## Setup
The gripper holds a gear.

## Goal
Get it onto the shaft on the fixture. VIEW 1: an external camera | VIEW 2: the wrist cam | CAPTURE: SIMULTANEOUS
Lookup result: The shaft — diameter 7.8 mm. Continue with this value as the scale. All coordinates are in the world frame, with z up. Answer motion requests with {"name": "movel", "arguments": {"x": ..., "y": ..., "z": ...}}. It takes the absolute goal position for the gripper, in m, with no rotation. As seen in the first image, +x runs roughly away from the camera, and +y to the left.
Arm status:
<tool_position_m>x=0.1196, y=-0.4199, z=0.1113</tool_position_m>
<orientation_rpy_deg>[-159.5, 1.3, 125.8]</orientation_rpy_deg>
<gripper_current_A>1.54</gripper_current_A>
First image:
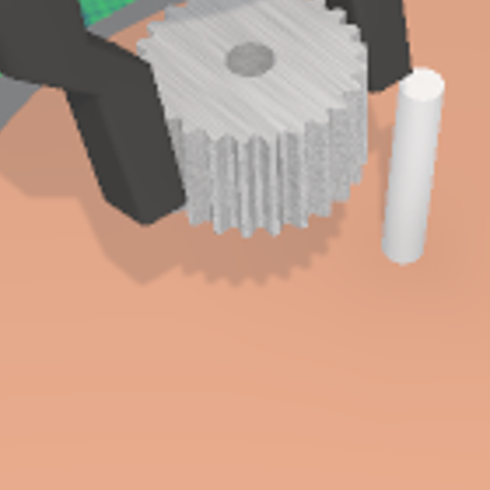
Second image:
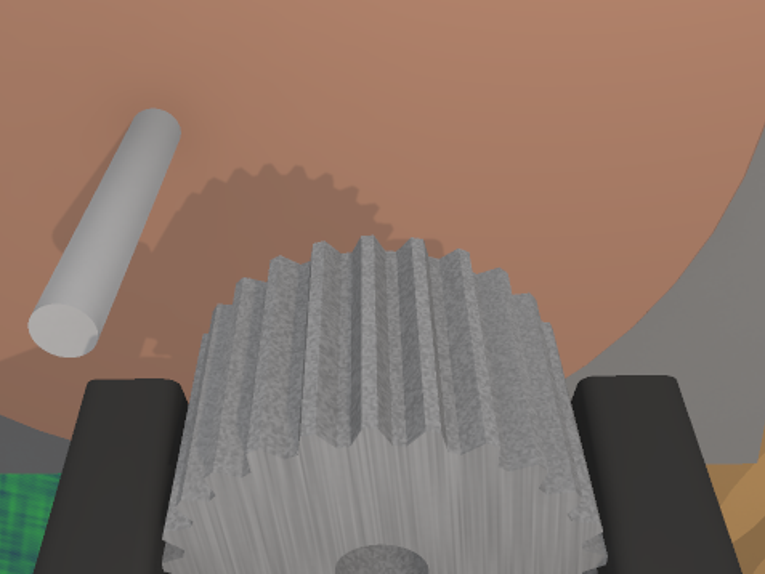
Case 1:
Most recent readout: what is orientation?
[-159.5, 1.3, 125.8]
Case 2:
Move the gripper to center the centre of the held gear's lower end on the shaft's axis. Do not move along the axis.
{"name": "movel", "arguments": {"x": 0.1378, "y": -0.4494, "z": 0.1113}}
